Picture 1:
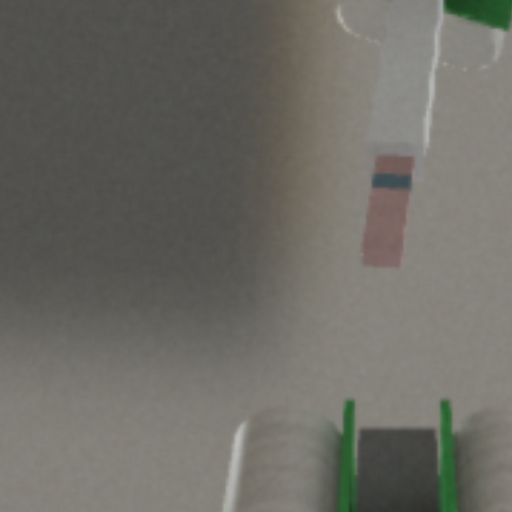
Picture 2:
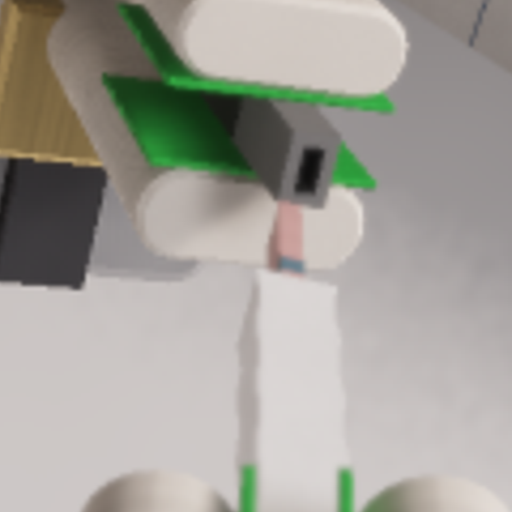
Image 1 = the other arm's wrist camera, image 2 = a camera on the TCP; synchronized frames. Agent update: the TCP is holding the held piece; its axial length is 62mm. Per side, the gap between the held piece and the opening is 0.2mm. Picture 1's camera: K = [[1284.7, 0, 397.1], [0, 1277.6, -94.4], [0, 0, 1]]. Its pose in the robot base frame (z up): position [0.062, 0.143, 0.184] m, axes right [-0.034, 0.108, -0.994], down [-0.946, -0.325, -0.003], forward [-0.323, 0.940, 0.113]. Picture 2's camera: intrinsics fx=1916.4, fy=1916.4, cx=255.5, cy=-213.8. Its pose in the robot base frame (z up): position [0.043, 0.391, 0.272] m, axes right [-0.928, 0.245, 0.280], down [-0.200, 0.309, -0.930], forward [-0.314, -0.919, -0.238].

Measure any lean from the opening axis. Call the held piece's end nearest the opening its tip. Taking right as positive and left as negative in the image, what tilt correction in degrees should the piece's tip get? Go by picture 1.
5°
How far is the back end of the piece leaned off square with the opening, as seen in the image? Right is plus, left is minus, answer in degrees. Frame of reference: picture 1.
5°
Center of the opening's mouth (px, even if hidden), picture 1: (397, 448)
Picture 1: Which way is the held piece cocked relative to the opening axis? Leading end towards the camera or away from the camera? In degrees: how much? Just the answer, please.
15° away
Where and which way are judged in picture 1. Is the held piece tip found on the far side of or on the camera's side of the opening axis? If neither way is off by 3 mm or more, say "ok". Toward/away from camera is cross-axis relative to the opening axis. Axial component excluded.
Camera's side
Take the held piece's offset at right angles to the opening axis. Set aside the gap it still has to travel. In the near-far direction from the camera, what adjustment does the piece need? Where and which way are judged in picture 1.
Move it farther from the camera.
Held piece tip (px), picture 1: (381, 261)
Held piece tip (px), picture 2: (284, 225)
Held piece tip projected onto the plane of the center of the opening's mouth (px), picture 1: (379, 374)
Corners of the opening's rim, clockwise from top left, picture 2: (304, 146), (326, 149), (314, 195), (293, 192)
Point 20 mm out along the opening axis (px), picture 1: (397, 315)
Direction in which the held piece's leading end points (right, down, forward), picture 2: [0.00, -0.25, 0.97]
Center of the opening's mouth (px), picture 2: (309, 170)
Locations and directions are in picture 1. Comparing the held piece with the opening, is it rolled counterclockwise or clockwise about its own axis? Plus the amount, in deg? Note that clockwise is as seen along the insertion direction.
0°
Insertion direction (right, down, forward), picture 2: [-0.27, -0.21, 0.94]
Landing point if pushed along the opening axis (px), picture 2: (228, 144)
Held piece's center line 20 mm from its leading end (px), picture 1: (399, 128)
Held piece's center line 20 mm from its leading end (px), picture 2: (287, 354)
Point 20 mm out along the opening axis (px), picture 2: (381, 265)
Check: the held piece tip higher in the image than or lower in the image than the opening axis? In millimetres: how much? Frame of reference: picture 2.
4 mm higher
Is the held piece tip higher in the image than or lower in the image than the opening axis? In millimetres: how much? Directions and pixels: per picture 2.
4 mm higher
